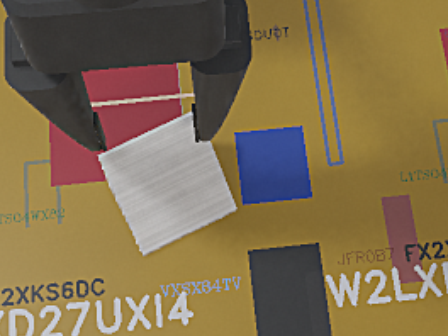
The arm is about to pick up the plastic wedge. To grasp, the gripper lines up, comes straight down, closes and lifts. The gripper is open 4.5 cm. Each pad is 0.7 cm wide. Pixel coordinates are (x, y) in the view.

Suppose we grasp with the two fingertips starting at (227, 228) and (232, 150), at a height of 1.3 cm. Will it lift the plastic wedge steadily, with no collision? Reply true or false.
false
